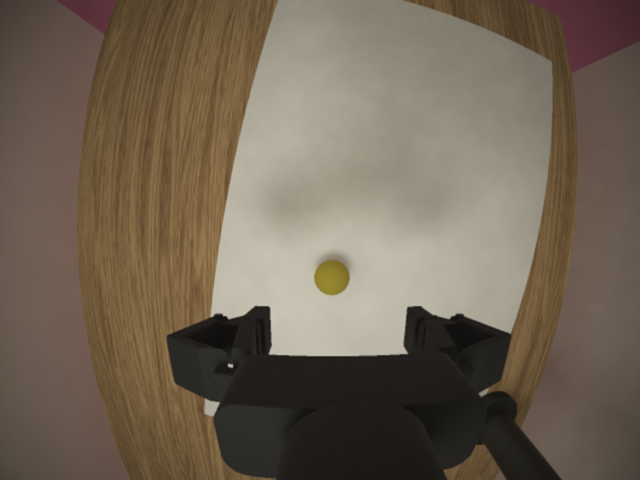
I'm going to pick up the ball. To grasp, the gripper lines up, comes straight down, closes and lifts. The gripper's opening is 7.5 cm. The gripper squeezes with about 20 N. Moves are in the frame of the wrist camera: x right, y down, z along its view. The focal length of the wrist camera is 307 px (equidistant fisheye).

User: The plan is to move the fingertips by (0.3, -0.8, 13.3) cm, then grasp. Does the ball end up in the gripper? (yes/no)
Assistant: no

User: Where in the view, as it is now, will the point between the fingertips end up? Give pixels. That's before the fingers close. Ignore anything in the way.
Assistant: (333, 281)
